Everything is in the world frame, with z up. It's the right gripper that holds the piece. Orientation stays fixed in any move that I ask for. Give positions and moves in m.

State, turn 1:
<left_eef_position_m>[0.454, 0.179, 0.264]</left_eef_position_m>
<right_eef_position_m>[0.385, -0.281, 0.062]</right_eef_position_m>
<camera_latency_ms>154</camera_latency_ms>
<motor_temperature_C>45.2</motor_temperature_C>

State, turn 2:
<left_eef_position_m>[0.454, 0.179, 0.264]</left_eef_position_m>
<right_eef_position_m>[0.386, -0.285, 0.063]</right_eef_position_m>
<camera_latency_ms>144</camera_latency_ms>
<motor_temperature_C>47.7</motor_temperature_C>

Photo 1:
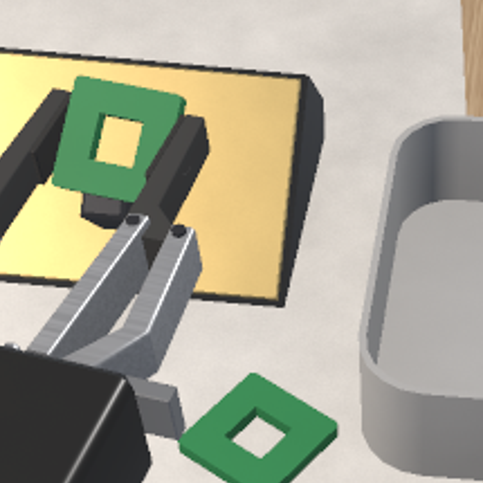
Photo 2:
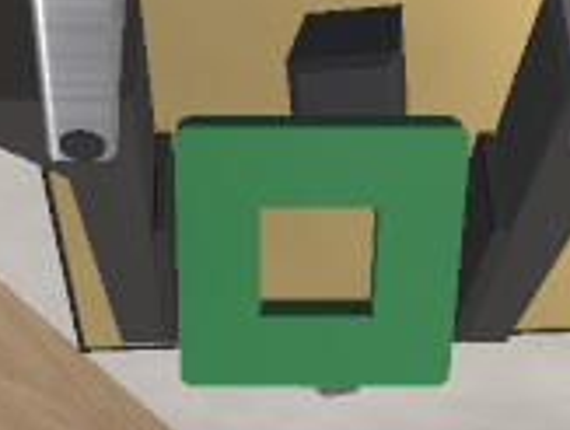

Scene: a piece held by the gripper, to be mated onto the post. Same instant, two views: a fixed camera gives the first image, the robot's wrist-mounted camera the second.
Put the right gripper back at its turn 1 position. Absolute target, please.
[0.385, -0.281, 0.062]

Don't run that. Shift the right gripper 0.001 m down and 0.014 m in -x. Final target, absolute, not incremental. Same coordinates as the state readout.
[0.372, -0.285, 0.062]
